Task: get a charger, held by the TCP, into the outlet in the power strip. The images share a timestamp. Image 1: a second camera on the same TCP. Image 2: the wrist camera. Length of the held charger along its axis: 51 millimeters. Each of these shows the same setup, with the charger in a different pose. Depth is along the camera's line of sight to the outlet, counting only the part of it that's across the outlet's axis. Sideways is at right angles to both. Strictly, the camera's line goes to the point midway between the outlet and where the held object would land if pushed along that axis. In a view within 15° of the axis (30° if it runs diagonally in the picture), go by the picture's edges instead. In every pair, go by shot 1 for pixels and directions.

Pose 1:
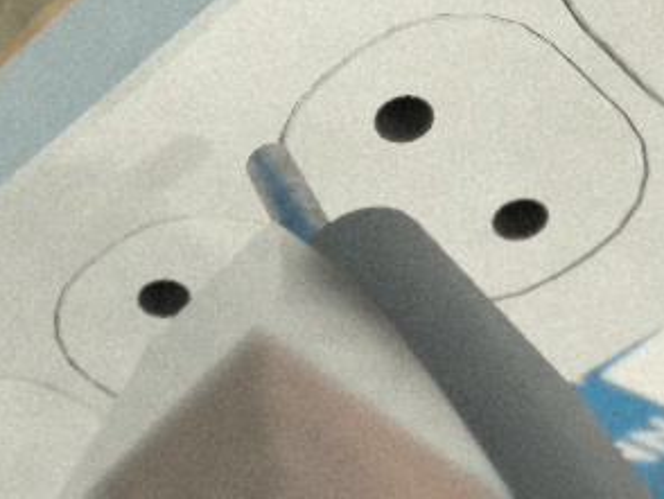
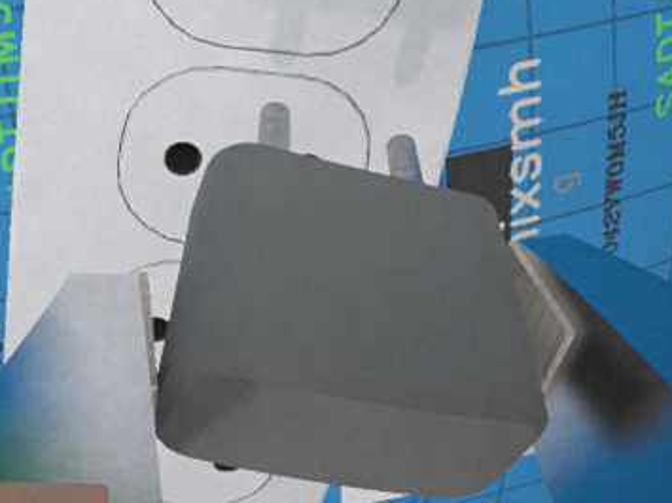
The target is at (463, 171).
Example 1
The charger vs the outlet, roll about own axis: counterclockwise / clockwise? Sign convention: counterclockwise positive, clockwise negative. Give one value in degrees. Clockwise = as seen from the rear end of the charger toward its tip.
-7

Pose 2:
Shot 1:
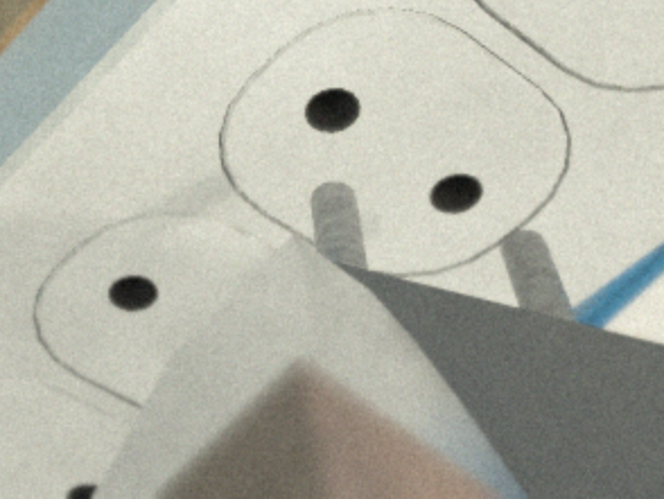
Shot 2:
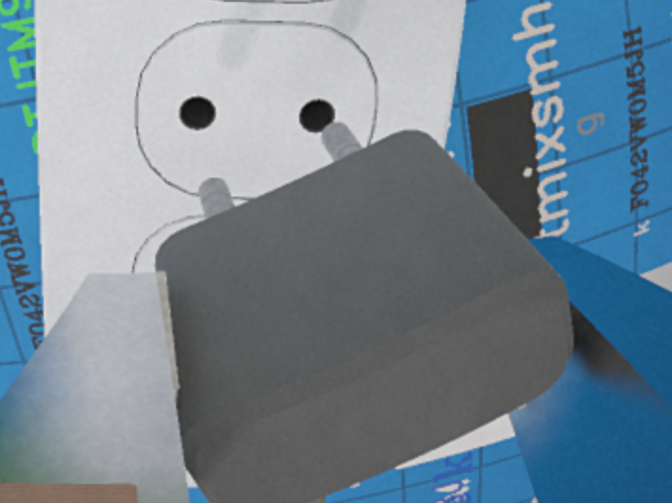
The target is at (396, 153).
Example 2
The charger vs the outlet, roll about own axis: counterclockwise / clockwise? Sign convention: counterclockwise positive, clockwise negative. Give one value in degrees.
25
